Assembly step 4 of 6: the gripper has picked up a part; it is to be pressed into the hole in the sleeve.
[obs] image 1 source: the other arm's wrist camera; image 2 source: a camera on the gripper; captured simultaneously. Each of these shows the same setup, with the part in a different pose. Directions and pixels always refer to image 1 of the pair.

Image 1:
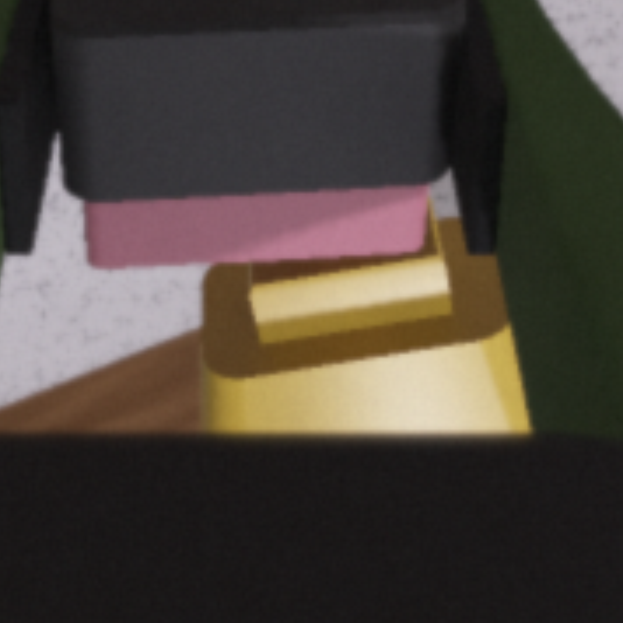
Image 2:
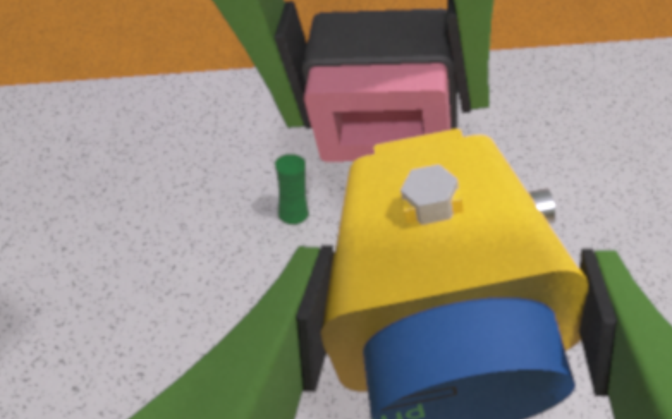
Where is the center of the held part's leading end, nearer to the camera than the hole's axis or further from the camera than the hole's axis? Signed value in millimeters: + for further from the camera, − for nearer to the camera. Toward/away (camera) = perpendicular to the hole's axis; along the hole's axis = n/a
1.1
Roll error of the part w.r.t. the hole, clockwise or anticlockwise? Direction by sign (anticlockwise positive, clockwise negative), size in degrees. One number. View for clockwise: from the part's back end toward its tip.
3.0

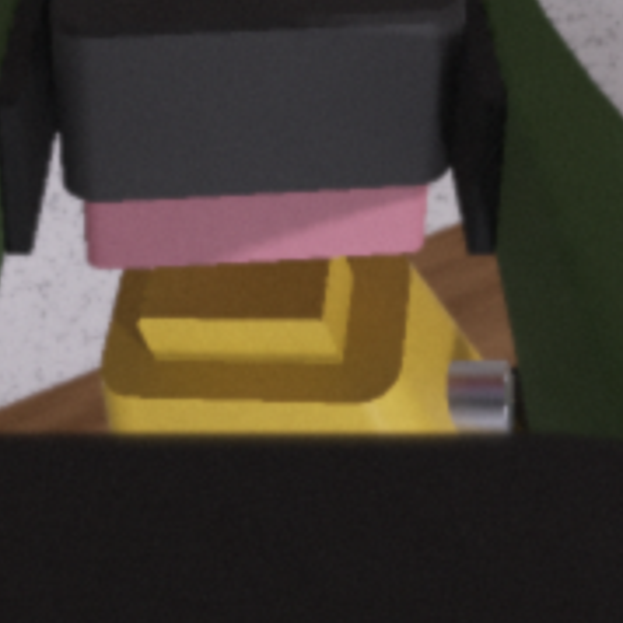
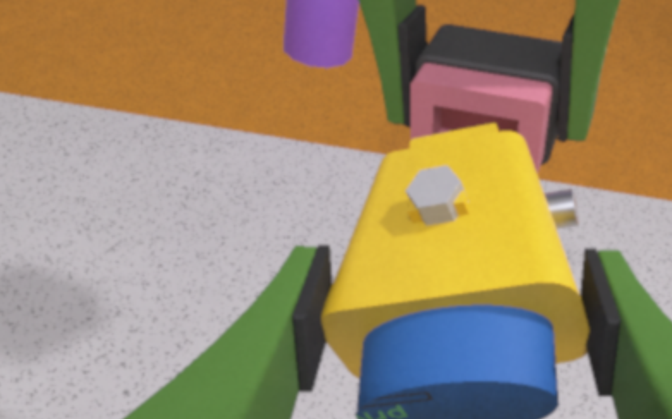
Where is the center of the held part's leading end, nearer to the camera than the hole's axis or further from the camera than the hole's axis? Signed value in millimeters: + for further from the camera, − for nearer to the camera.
-2.3
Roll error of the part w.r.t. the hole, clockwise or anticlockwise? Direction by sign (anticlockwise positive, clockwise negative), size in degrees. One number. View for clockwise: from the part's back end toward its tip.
15.7

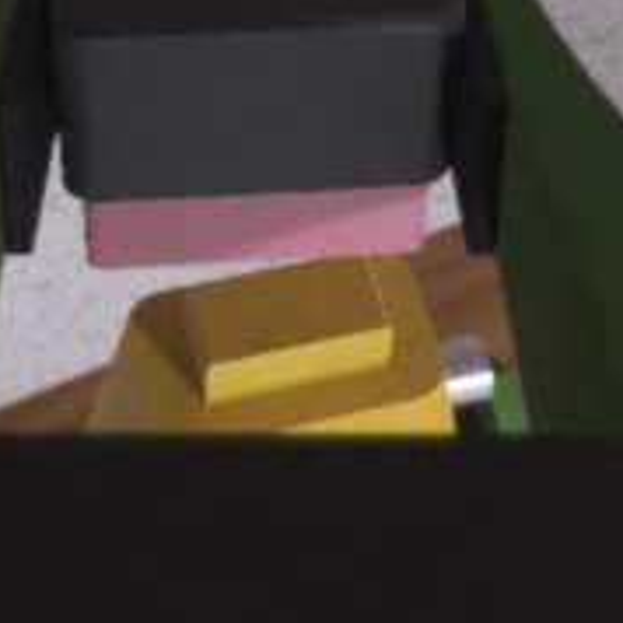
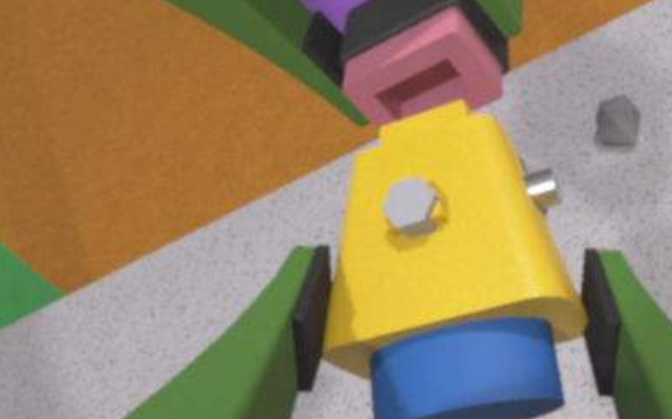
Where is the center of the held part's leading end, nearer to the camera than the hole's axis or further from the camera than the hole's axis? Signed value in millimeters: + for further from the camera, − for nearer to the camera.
-1.5
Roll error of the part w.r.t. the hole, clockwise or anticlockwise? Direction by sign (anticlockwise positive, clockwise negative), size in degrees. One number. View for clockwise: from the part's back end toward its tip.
-9.7

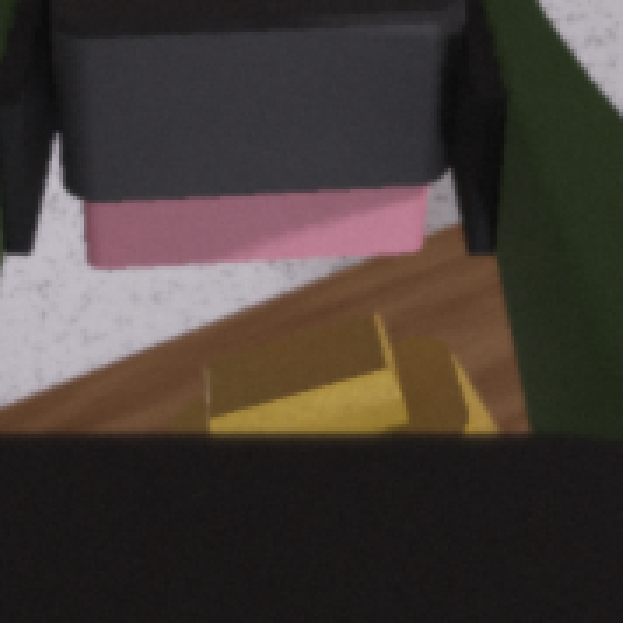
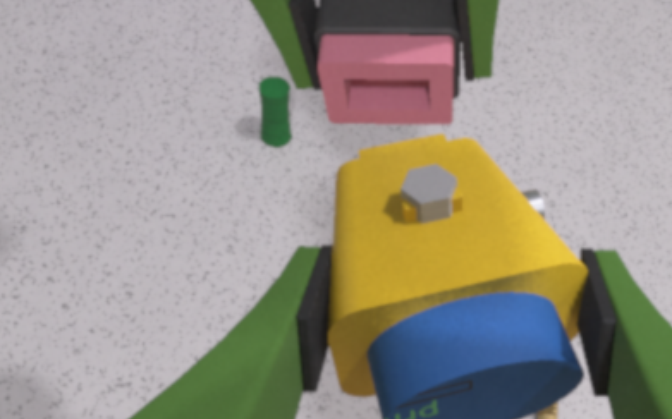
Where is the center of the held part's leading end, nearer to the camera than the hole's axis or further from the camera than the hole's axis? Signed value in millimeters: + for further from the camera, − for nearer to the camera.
-2.7
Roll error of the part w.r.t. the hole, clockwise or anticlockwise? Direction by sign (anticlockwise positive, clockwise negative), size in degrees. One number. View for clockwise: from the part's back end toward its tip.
0.0
